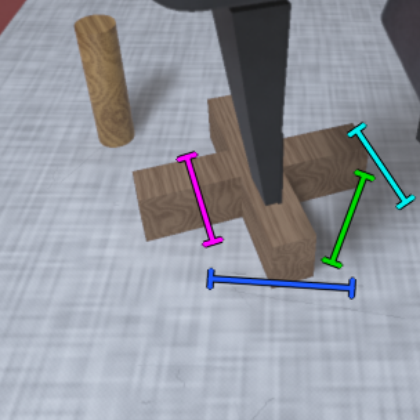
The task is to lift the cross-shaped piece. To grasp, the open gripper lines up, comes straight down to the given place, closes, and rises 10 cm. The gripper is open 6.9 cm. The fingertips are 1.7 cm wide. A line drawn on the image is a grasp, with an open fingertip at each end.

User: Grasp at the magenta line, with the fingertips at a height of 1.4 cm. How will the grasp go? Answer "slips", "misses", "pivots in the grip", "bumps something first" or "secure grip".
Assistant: secure grip
